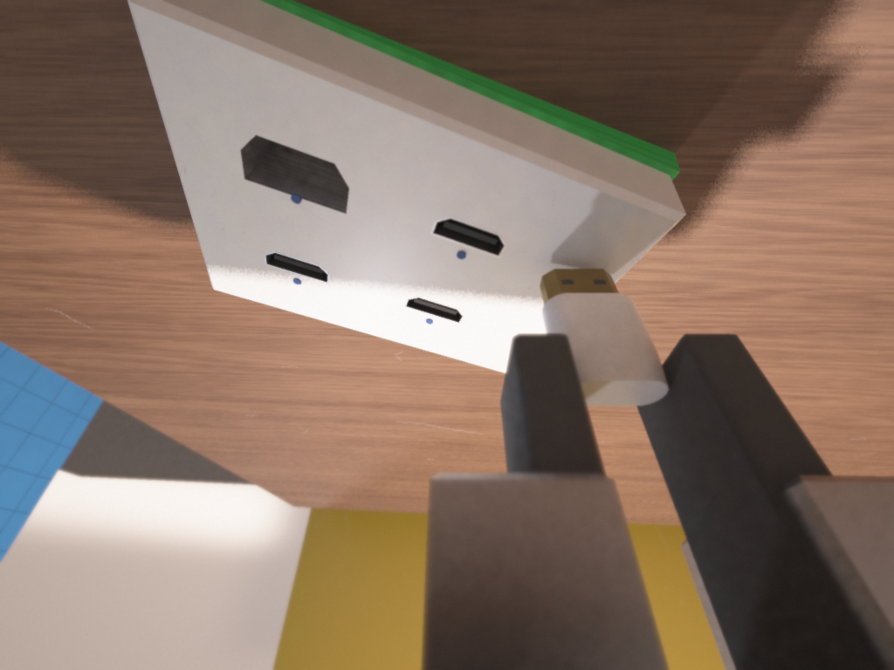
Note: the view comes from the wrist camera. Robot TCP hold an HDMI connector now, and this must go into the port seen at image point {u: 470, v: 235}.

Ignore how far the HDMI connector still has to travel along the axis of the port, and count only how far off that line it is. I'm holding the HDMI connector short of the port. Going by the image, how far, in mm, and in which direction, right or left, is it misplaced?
20.8 mm, right

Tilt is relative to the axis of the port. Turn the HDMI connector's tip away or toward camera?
toward

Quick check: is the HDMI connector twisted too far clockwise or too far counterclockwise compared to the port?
counterclockwise

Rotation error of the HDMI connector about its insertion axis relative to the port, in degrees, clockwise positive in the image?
-18.9

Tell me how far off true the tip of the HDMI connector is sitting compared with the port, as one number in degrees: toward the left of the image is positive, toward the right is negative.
7.3°

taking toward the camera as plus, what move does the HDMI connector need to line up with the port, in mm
+10.0 mm

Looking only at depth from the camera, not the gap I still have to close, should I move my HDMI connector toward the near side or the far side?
Toward the near side.
